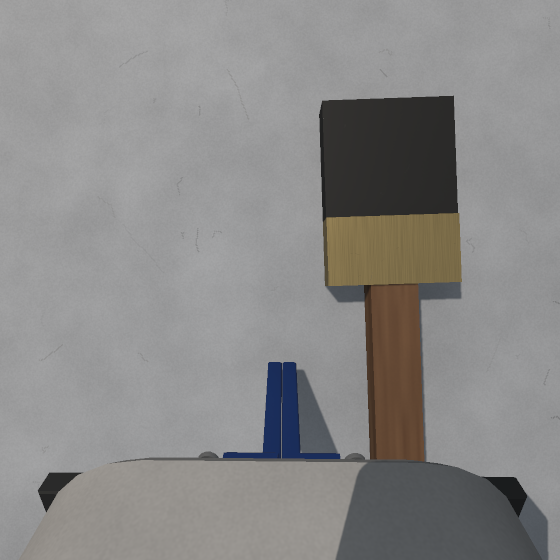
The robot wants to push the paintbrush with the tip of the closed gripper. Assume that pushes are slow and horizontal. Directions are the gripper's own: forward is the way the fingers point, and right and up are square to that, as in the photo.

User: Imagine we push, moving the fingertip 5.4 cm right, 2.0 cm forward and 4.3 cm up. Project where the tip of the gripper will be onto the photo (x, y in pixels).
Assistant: (419, 253)

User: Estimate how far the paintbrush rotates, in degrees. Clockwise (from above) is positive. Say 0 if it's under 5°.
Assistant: 0

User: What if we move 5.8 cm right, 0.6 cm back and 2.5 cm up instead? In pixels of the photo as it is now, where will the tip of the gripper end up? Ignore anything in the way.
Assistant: (447, 326)

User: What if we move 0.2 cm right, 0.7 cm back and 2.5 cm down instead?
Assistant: (287, 433)
